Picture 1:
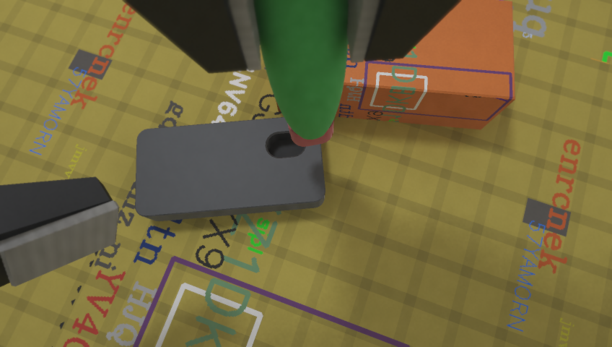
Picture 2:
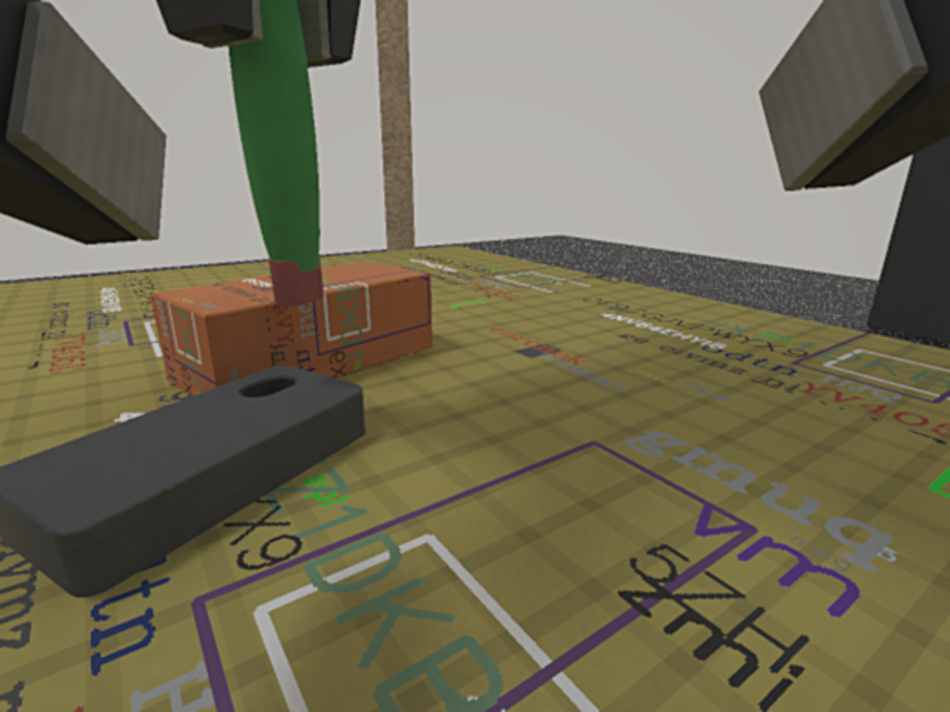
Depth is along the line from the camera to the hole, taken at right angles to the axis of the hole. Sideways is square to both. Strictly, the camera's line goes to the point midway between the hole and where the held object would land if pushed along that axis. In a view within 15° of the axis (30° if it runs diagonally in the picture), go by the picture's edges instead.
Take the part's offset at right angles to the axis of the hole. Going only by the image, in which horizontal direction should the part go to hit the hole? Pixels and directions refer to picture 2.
Leftward
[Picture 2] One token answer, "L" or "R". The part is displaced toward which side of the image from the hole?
R
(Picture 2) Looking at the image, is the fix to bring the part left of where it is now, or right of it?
The fix is to bring it left.
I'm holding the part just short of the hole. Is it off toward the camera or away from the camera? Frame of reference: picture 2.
It's off away from the camera.
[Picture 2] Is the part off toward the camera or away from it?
away
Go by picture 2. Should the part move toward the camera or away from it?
toward
